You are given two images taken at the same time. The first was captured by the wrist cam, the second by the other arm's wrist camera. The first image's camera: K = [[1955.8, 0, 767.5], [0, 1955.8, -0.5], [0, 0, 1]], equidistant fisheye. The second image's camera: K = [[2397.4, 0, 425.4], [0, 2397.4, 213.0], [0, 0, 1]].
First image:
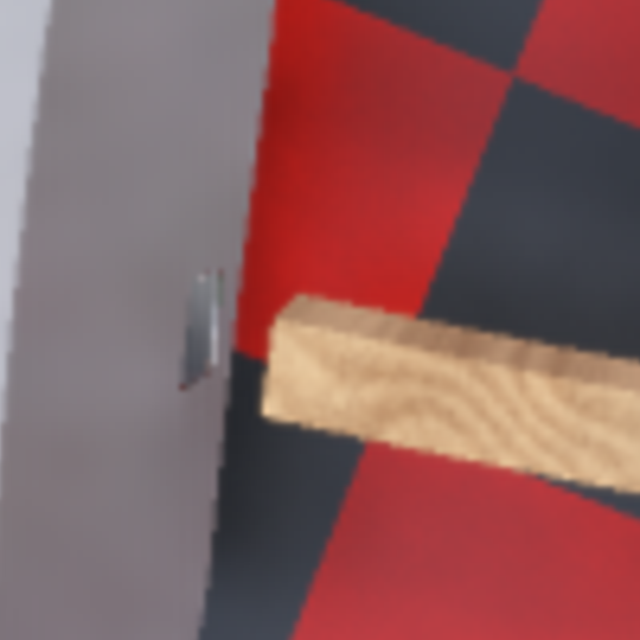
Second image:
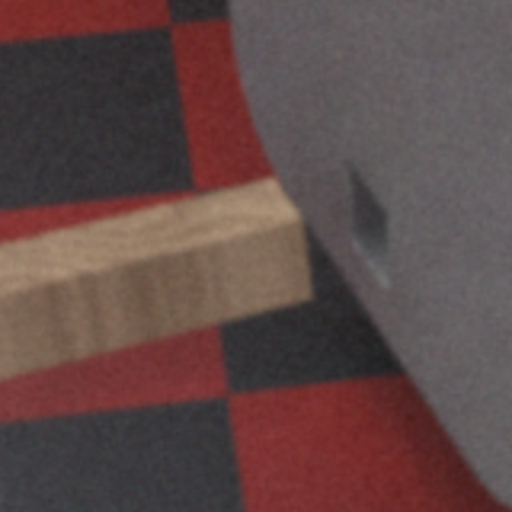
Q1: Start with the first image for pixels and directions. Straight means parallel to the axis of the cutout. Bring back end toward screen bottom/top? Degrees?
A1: Toward screen top, 3°
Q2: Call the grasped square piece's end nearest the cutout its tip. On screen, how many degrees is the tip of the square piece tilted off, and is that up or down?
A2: 3°, up
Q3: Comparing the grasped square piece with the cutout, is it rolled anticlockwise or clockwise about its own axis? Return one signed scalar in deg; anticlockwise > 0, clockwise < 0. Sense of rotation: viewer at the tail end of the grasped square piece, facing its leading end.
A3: +8
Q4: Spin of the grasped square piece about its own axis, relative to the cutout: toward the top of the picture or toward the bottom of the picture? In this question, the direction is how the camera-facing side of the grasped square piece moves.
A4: down
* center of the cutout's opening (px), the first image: (202, 328)
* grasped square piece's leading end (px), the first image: (280, 353)
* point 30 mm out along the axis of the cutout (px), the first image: (592, 391)
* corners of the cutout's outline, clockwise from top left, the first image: (193, 281), (222, 271), (211, 372), (181, 388)
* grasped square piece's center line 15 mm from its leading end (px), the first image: (474, 394)
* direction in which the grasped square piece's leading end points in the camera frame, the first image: [-0.98, -0.18, -0.01]
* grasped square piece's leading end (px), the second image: (292, 238)
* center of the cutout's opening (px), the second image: (367, 225)
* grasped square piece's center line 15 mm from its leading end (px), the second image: (117, 282)
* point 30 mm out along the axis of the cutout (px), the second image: (19, 319)
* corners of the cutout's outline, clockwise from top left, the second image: (347, 159), (385, 212), (387, 290), (350, 236)
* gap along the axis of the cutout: 6 mm
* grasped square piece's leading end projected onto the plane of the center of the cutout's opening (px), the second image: (363, 218)
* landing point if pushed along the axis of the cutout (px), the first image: (200, 340)
